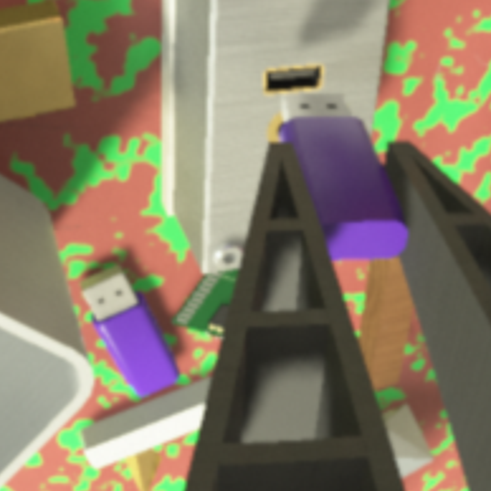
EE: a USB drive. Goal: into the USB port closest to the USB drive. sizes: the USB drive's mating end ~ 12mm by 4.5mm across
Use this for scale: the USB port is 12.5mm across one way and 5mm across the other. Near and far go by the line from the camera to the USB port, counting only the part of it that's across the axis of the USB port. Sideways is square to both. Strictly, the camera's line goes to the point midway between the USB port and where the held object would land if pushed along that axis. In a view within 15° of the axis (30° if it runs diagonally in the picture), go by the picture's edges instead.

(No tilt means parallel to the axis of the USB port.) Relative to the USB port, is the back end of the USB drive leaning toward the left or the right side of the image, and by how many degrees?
Toward the left side, 11 degrees
